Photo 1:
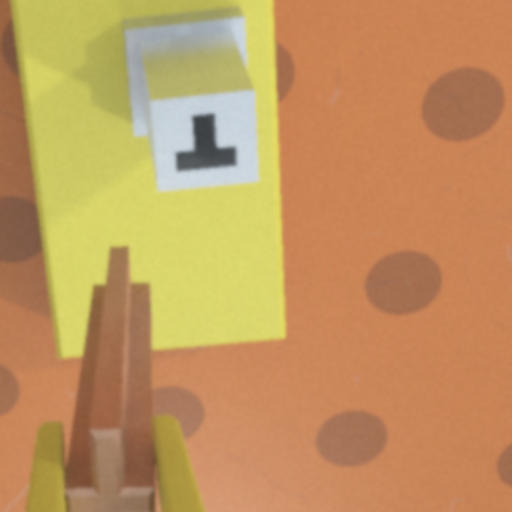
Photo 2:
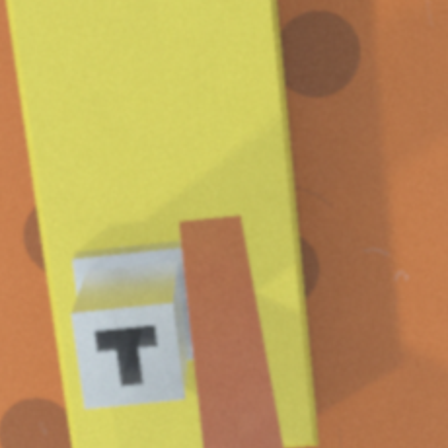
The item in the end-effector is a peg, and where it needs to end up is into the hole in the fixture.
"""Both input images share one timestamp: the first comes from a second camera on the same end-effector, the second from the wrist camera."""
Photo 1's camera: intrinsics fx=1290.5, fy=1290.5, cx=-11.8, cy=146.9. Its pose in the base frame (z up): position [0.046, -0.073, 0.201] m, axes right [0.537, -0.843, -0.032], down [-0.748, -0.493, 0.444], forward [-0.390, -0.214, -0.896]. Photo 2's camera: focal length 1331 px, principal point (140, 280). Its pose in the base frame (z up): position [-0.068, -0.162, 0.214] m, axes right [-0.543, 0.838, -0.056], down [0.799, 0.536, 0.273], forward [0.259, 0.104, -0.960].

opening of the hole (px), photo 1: (205, 141)
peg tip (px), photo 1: (121, 273)
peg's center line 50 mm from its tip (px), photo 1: (113, 388)
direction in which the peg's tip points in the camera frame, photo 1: [0.12, -0.15, 0.98]
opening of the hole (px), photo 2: (128, 356)
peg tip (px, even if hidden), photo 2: (211, 242)
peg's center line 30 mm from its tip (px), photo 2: (231, 379)
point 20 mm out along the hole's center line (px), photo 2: (118, 408)
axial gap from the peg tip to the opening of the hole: 5.8 mm
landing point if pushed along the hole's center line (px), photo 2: (211, 232)
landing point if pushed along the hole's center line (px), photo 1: (118, 252)

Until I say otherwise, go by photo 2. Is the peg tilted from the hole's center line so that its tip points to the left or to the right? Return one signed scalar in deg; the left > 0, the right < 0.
7

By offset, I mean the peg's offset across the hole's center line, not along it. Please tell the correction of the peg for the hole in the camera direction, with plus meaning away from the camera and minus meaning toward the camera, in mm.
+19.6 mm

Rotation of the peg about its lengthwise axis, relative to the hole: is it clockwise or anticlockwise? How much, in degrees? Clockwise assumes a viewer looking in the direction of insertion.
clockwise, 2°

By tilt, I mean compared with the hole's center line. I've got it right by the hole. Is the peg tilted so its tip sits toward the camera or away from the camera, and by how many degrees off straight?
Tip toward the camera, 17°

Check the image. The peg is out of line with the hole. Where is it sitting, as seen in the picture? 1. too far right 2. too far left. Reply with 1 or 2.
1

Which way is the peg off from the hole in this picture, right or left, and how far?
Right, 9.5 mm
